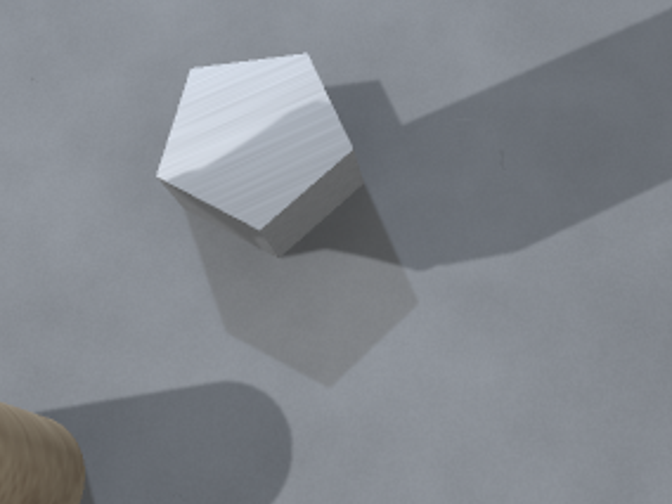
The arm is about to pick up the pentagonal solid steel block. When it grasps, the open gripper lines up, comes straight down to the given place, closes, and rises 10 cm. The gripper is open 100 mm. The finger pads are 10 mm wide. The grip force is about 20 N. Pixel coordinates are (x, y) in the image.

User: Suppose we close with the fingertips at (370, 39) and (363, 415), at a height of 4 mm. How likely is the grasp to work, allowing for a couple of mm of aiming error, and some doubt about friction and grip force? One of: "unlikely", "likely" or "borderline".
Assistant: unlikely
